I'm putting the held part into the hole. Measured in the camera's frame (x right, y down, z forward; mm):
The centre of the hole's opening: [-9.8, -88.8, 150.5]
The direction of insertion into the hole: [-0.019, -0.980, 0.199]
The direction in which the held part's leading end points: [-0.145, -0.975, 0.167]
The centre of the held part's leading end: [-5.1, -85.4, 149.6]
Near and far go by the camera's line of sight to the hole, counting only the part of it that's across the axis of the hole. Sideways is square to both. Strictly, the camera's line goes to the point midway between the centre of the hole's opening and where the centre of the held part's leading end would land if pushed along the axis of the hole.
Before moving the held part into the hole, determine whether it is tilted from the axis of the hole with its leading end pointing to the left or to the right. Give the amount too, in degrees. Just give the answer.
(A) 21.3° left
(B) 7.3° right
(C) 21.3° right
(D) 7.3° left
D
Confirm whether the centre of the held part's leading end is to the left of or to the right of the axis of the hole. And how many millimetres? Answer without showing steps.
right, 4.7 mm
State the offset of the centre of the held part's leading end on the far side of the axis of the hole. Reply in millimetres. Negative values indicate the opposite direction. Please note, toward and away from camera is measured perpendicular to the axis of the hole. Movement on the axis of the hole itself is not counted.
-0.4
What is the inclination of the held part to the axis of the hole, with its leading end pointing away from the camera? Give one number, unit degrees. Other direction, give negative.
-1.5
